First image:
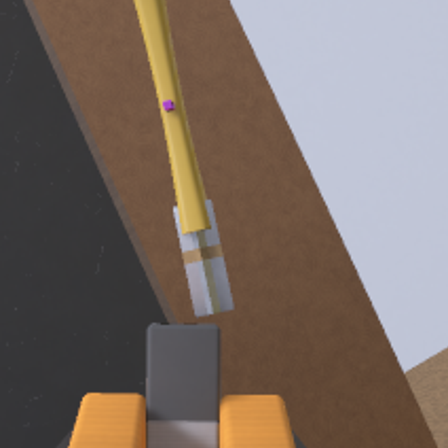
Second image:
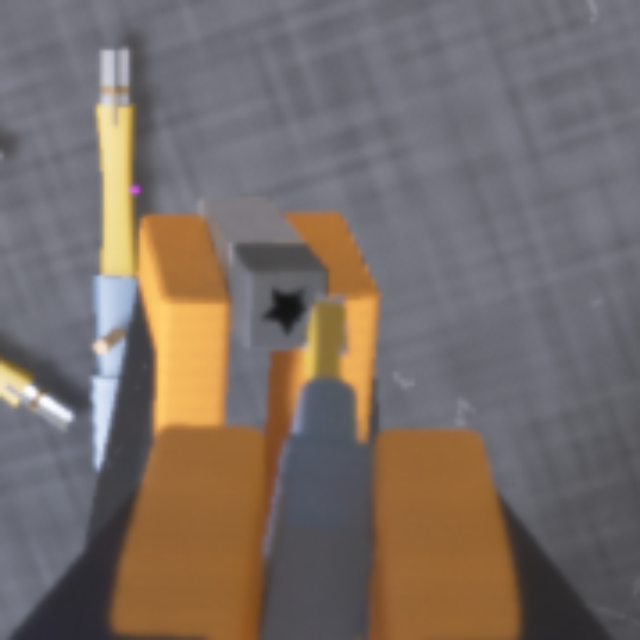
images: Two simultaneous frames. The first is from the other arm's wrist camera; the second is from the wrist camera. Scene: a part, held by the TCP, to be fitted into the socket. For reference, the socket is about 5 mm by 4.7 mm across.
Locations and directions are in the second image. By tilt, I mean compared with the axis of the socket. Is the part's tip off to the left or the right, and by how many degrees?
The right, 12°

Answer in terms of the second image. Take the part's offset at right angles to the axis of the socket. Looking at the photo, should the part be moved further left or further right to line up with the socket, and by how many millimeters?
Further left, 3.3 mm

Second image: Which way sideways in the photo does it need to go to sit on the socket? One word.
left

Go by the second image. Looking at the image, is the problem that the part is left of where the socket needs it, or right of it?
It's right of it.

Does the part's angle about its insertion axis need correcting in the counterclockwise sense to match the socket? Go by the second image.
Yes.

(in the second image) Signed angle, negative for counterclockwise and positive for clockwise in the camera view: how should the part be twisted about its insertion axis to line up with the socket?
-8°

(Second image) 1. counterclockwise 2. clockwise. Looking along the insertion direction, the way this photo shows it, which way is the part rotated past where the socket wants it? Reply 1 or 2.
2
